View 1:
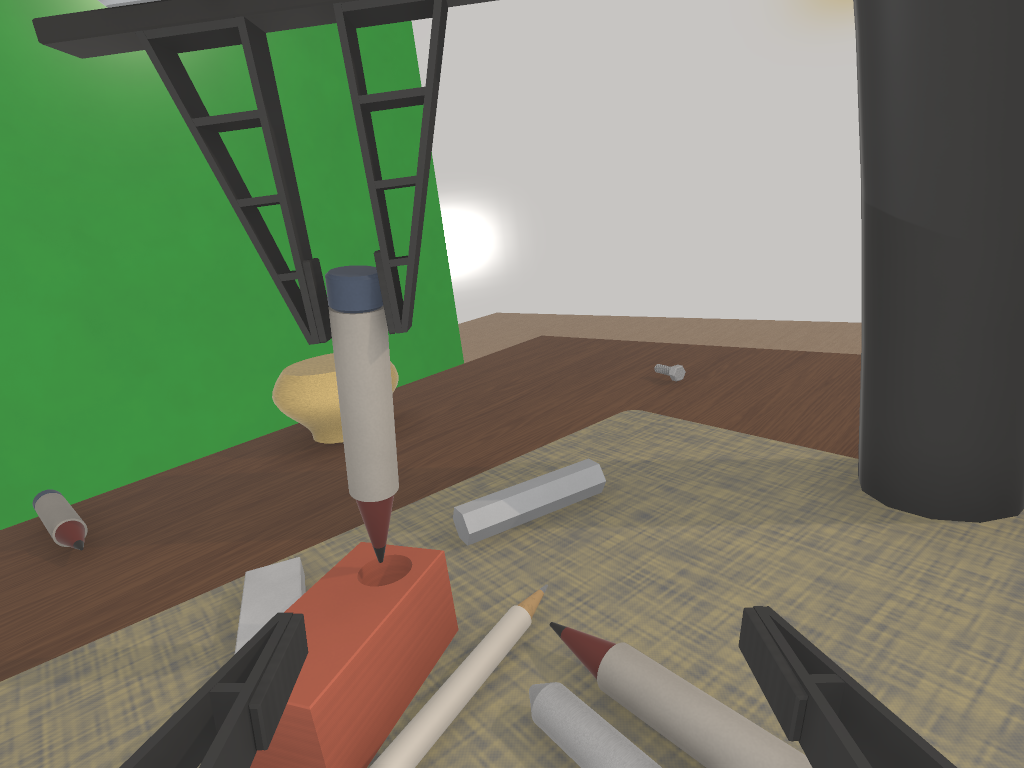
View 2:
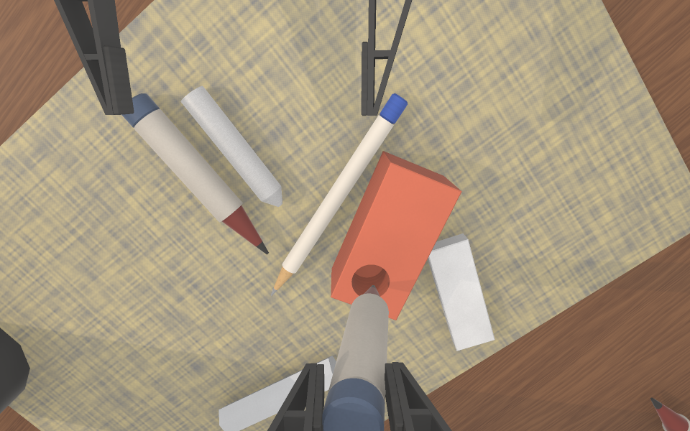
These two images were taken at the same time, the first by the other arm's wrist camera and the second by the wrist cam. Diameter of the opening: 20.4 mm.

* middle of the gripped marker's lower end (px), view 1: [380, 561]
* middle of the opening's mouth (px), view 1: [385, 569]
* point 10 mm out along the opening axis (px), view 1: [379, 546]
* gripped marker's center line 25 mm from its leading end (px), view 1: [375, 505]
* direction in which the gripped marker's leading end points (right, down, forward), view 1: [-0.01, 0.91, 0.41]
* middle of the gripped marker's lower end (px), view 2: [373, 286]
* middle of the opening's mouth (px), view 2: [370, 282]
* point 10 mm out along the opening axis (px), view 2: [372, 291]
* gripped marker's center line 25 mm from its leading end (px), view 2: [370, 305]
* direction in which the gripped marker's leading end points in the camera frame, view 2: [0.12, -0.18, 0.98]
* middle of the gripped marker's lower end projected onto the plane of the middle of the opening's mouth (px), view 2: [372, 283]
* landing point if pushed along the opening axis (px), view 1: [382, 568]
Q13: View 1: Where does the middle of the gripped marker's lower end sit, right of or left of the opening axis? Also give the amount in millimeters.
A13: 1 mm left
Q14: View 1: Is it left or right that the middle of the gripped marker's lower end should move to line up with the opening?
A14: right
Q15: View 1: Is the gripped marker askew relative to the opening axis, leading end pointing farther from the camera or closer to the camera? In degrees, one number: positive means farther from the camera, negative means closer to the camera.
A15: 9
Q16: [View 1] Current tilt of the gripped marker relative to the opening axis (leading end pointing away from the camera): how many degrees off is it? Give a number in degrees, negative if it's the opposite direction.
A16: 9
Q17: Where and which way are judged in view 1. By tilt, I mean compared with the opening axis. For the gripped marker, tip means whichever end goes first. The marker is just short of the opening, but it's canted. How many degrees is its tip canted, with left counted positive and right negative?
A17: +5°
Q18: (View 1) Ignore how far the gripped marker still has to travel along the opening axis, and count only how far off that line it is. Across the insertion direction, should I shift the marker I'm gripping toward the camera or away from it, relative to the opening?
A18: I should shift it toward the camera.
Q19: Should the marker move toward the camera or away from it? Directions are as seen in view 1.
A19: toward
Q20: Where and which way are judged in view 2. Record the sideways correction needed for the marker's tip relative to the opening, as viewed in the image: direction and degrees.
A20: Left, 7°
